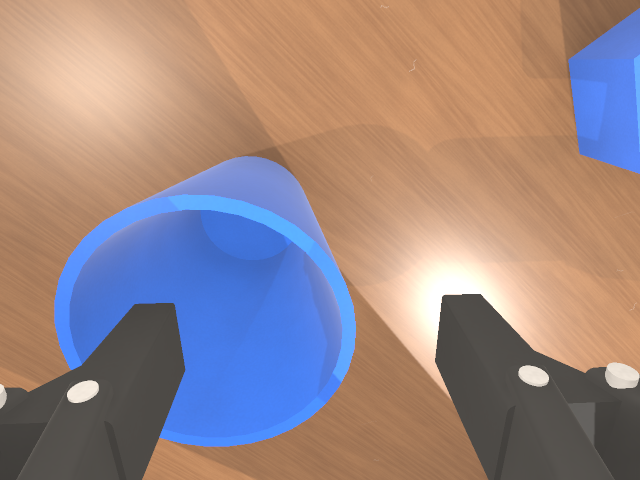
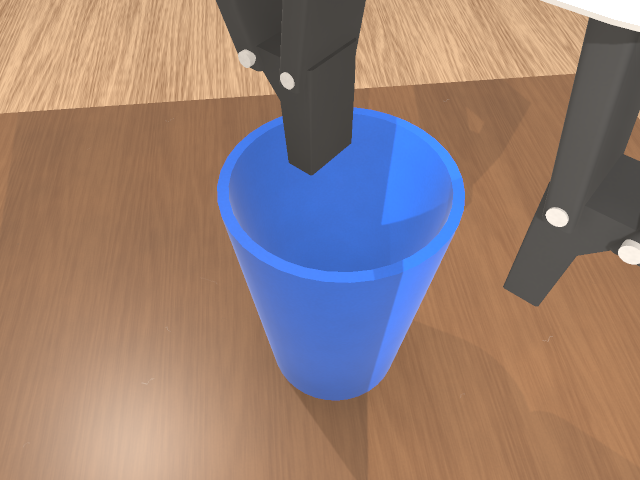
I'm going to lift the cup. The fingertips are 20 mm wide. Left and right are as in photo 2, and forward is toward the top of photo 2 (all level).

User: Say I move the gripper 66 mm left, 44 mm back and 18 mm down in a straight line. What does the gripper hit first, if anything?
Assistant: The cup
